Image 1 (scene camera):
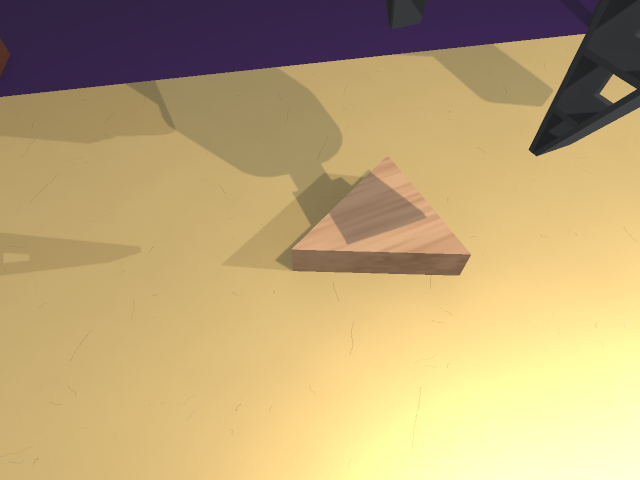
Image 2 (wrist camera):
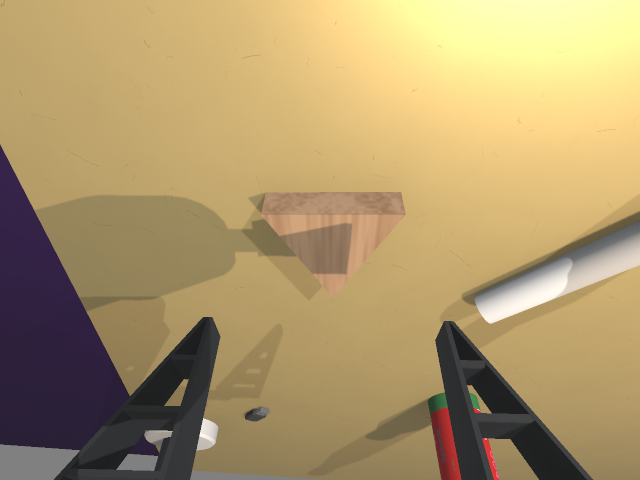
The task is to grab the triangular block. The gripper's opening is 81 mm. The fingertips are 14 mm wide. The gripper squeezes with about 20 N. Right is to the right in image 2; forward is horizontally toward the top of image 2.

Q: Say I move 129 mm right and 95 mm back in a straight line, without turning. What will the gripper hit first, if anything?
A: Nothing
